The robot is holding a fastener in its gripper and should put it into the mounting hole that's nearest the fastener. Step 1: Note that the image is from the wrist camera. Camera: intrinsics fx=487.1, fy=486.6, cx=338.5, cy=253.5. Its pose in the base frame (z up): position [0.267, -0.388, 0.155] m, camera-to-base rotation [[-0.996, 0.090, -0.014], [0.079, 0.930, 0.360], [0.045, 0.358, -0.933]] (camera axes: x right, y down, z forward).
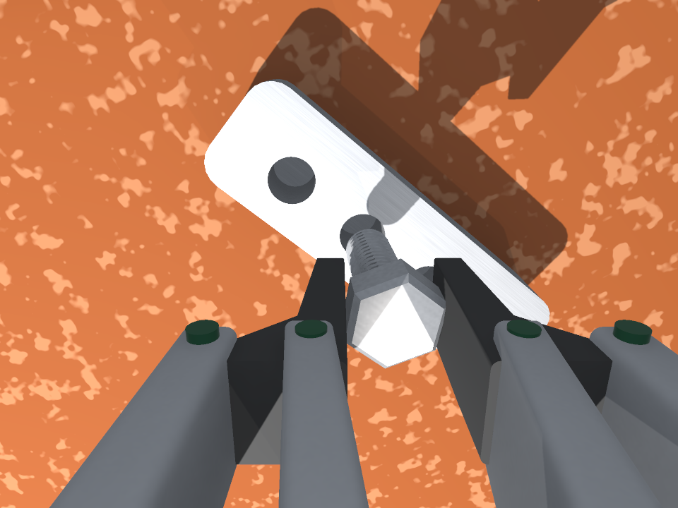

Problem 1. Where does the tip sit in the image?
[367, 248]

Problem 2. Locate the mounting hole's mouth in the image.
[362, 236]

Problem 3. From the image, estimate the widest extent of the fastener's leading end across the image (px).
43 px

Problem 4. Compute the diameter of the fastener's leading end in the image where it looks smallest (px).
39 px

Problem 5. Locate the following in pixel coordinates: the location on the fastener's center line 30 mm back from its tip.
[389, 304]

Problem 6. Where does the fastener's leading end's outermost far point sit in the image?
[372, 267]

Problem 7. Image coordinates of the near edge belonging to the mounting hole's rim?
[356, 215]

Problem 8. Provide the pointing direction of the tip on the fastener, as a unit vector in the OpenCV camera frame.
[-0.10, -0.40, 0.91]

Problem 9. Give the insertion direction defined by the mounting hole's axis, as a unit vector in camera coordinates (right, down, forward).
[-0.05, -0.36, 0.93]

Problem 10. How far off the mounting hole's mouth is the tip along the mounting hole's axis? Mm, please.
11 mm

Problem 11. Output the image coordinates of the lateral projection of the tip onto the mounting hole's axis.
[366, 249]

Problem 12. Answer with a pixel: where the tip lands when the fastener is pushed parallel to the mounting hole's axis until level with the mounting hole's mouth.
[363, 235]

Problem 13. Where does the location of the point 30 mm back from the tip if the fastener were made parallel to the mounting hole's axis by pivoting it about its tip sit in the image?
[381, 299]

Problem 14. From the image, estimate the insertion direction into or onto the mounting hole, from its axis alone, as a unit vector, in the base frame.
[0.00, 0.00, -1.00]

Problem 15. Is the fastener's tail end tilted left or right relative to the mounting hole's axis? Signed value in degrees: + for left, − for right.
-2.2

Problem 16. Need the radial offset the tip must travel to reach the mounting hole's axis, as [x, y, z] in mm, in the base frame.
[0.3, 0.3, 0.0]

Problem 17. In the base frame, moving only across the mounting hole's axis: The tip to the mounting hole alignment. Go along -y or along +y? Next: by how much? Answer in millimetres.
0 mm

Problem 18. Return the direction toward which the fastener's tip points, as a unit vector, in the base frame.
[0.05, -0.05, -1.00]

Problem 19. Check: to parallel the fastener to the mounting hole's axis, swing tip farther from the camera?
yes

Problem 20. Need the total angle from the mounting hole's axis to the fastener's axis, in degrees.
3.8°
